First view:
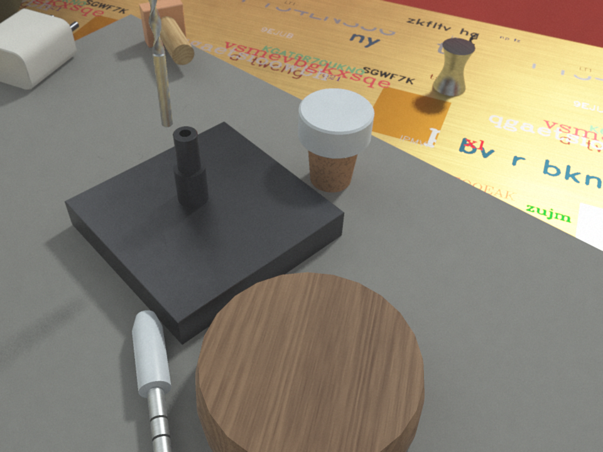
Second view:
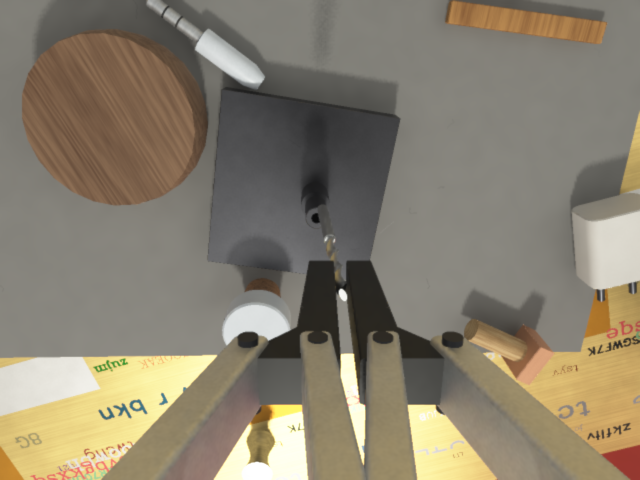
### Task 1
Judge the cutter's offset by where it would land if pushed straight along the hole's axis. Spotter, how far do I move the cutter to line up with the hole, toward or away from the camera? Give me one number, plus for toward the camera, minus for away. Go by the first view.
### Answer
-2 mm

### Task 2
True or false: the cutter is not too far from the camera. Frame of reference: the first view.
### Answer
True

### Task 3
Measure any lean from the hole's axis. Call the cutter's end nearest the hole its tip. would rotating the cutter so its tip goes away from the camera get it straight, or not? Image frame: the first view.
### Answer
yes

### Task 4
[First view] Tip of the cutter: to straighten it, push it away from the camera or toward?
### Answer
Away

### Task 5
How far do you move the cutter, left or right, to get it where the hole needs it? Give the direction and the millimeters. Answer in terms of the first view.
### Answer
7 mm right

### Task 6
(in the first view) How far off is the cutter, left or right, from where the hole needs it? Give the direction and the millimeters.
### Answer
7 mm left
